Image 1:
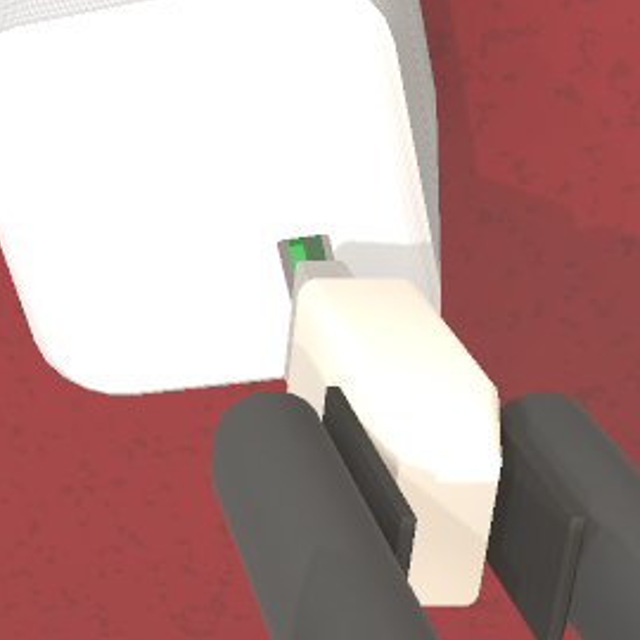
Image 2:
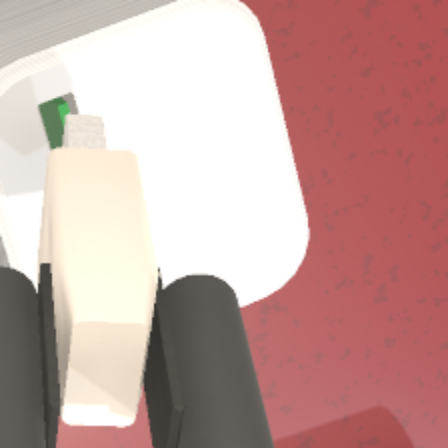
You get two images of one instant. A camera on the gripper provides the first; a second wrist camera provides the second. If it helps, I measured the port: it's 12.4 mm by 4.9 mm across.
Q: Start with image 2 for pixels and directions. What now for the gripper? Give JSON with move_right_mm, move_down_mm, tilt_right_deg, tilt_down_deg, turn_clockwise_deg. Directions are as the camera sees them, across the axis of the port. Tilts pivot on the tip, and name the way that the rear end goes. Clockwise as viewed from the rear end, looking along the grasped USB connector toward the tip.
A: {"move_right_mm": 0.1, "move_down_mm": -0.1, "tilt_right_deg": 14, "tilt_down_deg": -15, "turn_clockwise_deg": -18}
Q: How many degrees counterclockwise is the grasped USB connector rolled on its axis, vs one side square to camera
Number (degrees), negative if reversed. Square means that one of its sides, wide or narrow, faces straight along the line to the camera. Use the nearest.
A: -11
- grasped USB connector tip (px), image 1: (313, 319)
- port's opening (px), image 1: (314, 289)
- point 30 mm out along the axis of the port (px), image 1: (299, 506)
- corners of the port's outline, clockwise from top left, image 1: (275, 240), (328, 233), (352, 336), (301, 342)
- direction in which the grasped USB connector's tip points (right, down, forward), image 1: [-0.01, -0.41, 0.91]
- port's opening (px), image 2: (67, 143)
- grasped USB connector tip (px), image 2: (79, 155)
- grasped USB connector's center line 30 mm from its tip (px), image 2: (97, 316)
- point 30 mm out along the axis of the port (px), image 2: (155, 227)
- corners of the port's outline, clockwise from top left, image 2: (36, 105), (72, 91), (98, 180), (62, 194)
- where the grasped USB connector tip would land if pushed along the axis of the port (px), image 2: (67, 143)
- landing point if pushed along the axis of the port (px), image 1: (315, 288)
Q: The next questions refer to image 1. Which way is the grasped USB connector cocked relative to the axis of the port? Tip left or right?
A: left
